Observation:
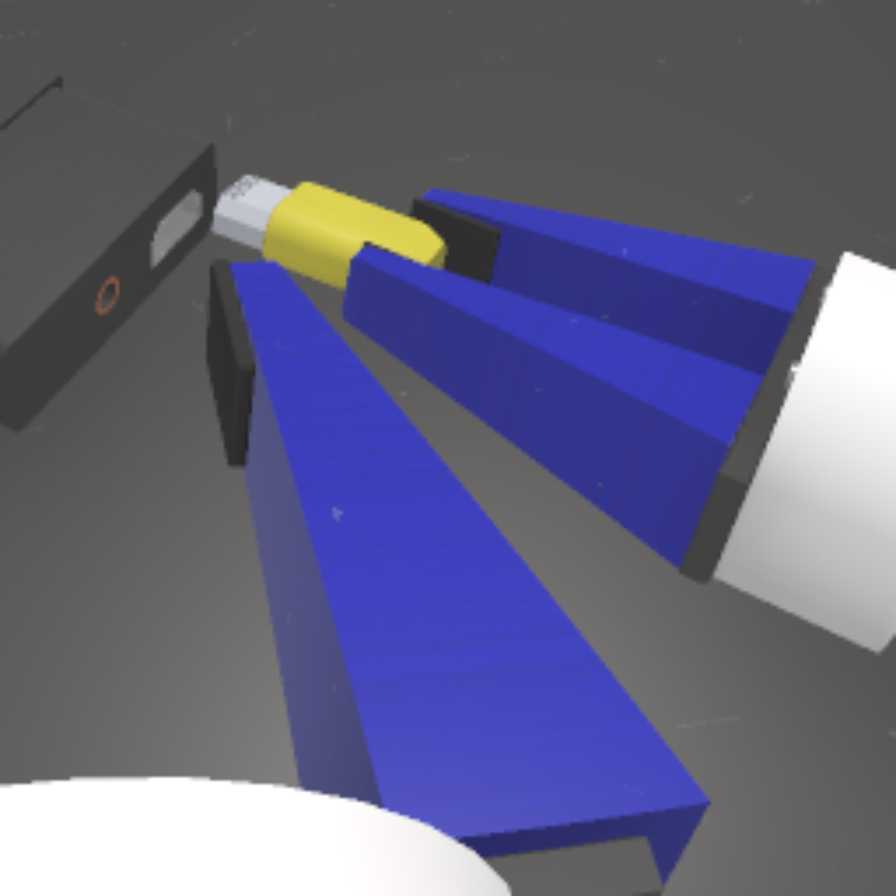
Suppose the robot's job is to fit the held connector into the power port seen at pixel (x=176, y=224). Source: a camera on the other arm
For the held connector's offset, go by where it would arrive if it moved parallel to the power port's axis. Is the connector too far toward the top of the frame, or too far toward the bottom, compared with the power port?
Too far toward the top
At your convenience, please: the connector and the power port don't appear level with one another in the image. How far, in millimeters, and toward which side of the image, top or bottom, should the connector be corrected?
Toward the bottom, 10 mm
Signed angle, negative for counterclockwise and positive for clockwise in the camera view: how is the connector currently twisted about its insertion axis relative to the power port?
13°
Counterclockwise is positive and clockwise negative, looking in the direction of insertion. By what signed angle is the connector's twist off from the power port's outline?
-13°
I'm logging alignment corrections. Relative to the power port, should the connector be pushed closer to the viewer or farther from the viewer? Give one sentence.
It should be pushed closer to the viewer.
